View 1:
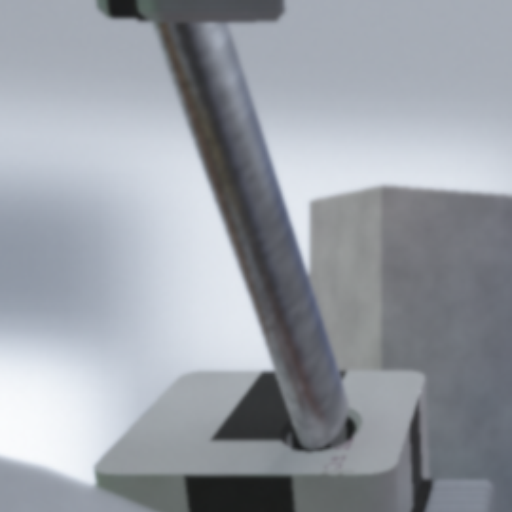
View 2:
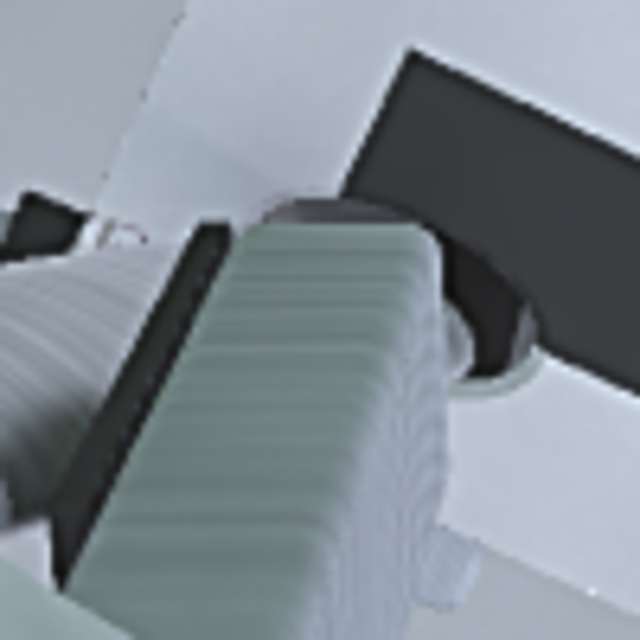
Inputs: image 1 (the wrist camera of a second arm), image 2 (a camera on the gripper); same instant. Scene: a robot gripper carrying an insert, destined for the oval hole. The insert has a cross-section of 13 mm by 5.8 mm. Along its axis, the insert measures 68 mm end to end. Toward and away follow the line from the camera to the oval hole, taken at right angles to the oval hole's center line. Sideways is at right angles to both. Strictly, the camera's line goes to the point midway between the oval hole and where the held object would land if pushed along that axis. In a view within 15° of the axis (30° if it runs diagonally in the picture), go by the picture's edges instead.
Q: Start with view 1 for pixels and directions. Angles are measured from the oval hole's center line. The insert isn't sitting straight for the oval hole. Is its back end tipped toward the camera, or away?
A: Toward

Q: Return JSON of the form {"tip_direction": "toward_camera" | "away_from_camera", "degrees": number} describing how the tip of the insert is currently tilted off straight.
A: {"tip_direction": "away_from_camera", "degrees": 11}

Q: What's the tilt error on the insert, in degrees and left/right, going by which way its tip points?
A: 12° right

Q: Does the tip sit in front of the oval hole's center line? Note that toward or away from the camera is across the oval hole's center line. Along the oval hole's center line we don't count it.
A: yes

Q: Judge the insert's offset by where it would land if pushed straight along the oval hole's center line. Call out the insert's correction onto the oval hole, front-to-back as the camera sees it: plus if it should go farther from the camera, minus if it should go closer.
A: +2 mm

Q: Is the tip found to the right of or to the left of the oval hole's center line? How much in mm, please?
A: 0 mm
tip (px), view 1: [323, 418]
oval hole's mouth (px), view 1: [321, 427]
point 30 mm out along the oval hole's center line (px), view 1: [300, 160]
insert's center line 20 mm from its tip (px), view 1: [269, 257]
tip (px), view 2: [355, 302]
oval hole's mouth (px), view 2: [392, 294]
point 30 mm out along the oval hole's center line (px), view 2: [313, 517]
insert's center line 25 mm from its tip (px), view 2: [211, 339]
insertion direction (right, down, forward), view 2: [-0.02, -0.34, 0.94]
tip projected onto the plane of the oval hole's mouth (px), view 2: [359, 291]
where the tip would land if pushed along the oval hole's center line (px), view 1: [324, 431]
